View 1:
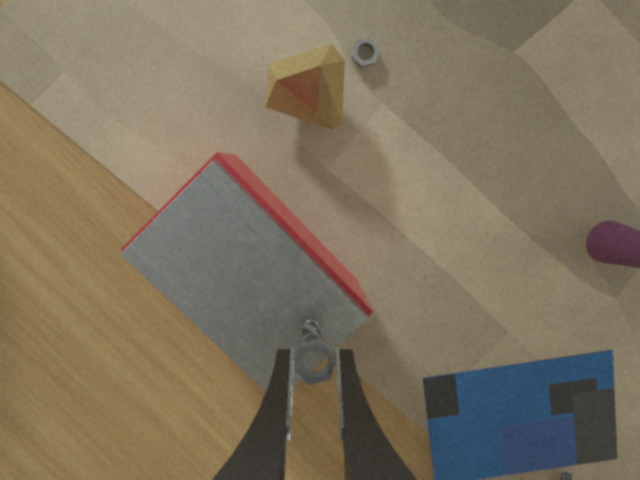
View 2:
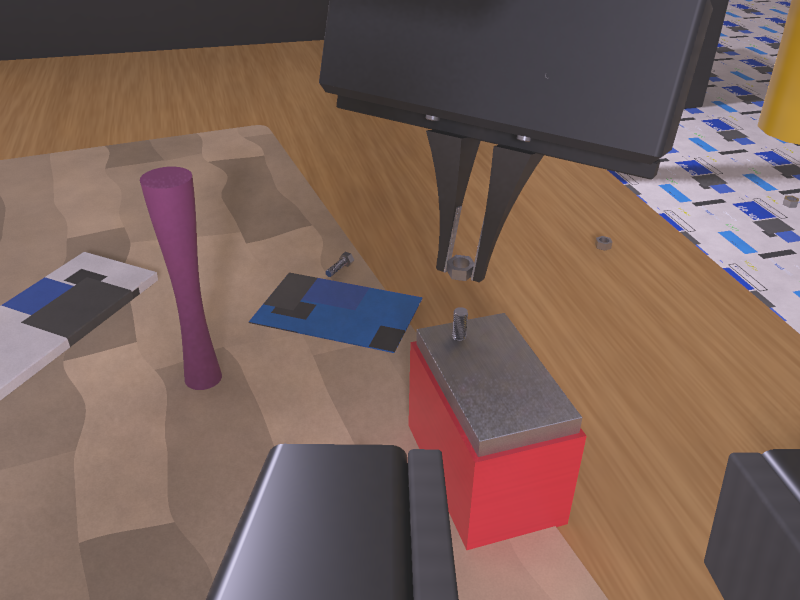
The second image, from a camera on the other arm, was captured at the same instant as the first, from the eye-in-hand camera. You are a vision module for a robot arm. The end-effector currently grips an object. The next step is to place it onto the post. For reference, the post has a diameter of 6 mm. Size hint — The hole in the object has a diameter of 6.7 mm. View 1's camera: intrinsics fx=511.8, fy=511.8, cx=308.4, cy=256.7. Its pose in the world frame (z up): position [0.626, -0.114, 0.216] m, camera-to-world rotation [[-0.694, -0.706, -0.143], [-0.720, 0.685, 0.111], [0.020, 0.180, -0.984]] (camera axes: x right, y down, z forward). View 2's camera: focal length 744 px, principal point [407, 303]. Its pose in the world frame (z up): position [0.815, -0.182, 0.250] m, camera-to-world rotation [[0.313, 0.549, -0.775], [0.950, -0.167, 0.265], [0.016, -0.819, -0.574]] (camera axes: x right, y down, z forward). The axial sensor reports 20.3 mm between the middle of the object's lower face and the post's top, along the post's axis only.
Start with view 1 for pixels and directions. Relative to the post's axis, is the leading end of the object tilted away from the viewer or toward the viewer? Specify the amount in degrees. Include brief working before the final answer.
If it were straight, the object would be seen about 22° from end-on
It's seen about 16° from end-on
Its tail end leans 22 - 16 = 6° toward the viewer, so its leading end points away from the viewer
So: Away, 6 deg
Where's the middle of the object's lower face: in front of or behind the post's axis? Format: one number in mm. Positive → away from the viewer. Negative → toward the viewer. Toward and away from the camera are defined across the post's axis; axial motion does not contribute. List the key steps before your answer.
View 1: leading end at [314, 358], post at [312, 342]
View 2: leading end at [460, 273], post at [460, 311]
Let g be the gap along the axis, d the offset away from view 1's camera, and s the offset to the right in view 1
s ≈ 0.4 mm
In view 1 it looks 3.9 mm out along the axis: 0.34 g + 0.94 d = 3.9
In view 2 it looks 14.9 mm out along the axis: 0.81 g + 0.56 d + 0.15 s = 14.9
Solving: g = 20.6 mm, d = -3.3 mm
So: -3.3
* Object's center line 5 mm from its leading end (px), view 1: [314, 363]
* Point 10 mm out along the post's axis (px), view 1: [313, 355]
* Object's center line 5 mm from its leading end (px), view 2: [461, 263]
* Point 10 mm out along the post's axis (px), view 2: [462, 290]
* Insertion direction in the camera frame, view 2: [-0.02, 0.82, 0.57]
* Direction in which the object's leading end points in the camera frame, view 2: [0.00, 0.75, 0.66]
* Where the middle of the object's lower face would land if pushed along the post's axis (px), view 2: [457, 315]
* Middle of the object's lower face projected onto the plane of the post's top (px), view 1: [312, 332]
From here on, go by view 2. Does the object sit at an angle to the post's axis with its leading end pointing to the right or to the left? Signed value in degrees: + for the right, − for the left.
0
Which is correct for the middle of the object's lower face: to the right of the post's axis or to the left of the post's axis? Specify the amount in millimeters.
Left, 1.2 mm
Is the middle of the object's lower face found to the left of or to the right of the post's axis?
Left
